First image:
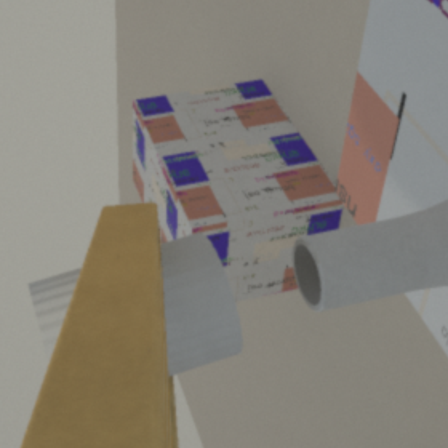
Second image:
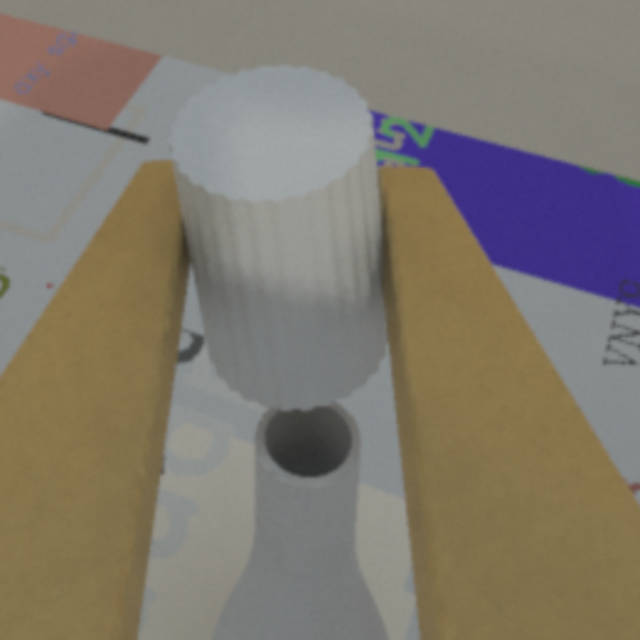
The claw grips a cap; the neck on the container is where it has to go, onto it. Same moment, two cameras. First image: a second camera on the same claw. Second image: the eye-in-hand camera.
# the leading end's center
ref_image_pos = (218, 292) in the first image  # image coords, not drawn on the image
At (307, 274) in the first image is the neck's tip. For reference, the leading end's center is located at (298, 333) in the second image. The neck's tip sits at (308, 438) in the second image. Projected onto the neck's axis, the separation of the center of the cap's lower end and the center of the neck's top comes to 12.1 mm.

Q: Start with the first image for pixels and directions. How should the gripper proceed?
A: Tilt the cap's back end 5° up in the image and 4° toward the camera, pivoting on its leading end. Shift the cap 2.6 mm toward the camera. Then push it straight on.
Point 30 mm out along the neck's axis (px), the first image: (94, 319)
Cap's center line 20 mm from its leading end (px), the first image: (79, 335)
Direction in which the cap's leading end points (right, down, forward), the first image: [0.96, -0.26, 0.14]
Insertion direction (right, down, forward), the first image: [0.97, -0.16, 0.18]
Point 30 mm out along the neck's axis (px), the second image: (315, 210)
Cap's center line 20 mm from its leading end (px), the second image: (276, 171)
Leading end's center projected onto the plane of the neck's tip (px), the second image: (295, 417)
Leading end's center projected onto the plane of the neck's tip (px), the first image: (300, 274)
